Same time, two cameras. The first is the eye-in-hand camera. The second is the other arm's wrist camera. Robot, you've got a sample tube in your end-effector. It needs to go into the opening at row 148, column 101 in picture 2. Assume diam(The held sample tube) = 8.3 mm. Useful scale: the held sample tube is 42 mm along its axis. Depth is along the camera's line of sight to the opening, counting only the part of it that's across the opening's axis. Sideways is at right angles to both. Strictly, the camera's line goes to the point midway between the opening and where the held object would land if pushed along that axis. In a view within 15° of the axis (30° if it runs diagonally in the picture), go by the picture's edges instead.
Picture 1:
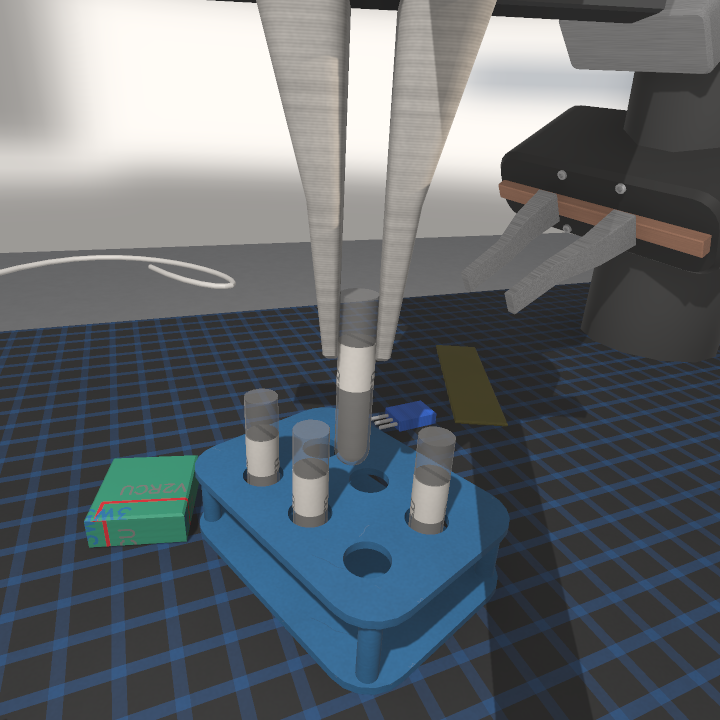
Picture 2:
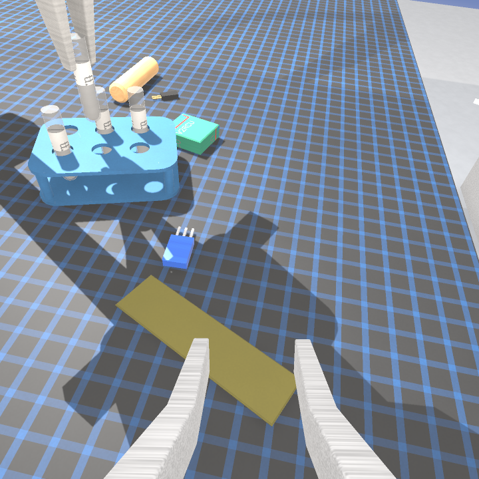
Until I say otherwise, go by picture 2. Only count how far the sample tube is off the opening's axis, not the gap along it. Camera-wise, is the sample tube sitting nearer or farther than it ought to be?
farther

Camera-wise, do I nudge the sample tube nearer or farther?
nearer
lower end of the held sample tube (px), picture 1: [351, 462]
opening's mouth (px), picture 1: [369, 480]
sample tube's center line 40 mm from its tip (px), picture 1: [359, 303]
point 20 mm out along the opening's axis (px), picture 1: [373, 414]
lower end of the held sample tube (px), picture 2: [94, 120]
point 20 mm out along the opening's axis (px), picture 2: [94, 114]
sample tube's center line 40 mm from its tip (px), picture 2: [75, 41]
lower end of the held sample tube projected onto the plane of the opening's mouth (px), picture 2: [98, 139]
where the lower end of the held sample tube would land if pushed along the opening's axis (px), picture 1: [349, 499]

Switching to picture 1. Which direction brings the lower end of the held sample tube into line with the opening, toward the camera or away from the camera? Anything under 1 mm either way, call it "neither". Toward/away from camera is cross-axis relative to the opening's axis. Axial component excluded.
away

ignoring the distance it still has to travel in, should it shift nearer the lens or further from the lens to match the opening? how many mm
further from the lens, 8.5 mm
